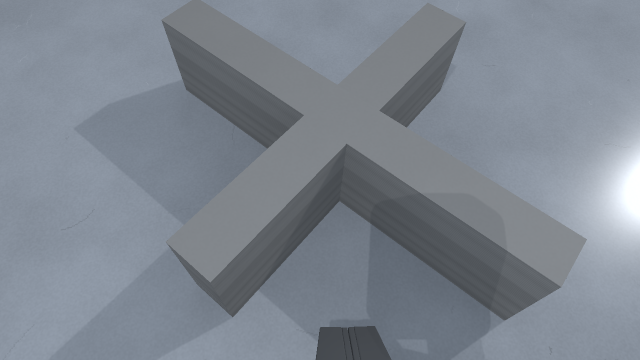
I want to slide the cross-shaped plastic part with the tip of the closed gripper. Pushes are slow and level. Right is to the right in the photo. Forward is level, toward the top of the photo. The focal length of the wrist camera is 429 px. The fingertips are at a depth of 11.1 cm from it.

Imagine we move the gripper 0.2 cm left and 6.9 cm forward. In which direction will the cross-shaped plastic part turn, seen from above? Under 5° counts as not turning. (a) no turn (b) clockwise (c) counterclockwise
a

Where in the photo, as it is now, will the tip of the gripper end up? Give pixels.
(336, 134)

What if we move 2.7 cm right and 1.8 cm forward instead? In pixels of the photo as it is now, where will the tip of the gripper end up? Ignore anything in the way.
(440, 283)

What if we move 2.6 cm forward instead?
(344, 254)
